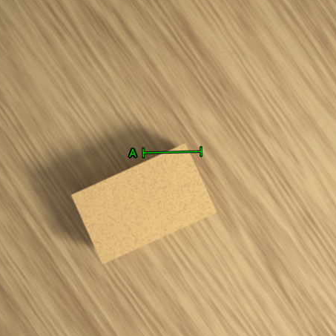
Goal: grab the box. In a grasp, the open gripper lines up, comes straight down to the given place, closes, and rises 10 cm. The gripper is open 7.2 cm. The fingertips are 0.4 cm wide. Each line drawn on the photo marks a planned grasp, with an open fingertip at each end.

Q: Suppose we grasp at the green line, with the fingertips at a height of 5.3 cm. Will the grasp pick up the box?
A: No.
